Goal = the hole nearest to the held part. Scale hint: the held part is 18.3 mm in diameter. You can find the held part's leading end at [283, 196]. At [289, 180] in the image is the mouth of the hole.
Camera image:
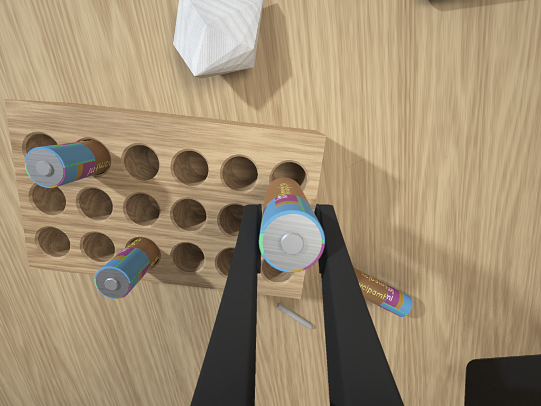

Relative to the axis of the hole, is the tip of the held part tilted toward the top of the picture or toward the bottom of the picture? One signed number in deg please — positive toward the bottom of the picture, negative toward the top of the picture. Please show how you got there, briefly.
Tip at [283, 196]
50 mm back along its center line: [289, 226]
If it were straight, that would be at [283, 235]
The difference has a component of 8.6 px toward the top of the picture
At about 2.87 px/mm, that's 8.6 / 2.87 = 3.0 mm
Its tail end leans asin(3.0 / 50) = 3° that way, so its tip points toward the bottom of the picture
So: 3
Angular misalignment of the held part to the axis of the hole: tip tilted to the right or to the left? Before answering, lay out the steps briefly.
Tip at [283, 196]
50 mm back along its center line: [289, 226]
If it were straight, that would be at [283, 235]
The difference has a component of 5.6 px to the right
At about 3.07 px/mm, that's 5.6 / 3.07 = 1.8 mm
Its tail end leans asin(1.8 / 50) = 2° that way, so its tip points to the left
So: left
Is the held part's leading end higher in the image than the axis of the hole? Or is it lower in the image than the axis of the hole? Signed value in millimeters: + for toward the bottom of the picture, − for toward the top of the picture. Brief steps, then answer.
Tip at [283, 196], hole at [289, 180]
Gap along the axis ≈ 20.2 mm
Pushed straight in, it lands at [283, 186]
Its miss has a component of 6.4 px toward the bottom of the picture
Scale that way ≈ 1.79 px/mm
Offset = 6.4 / 1.79 = 3.6 mm
So: 3.6
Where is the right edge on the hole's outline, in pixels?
[307, 180]
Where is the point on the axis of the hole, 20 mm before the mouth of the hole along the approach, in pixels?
[289, 188]
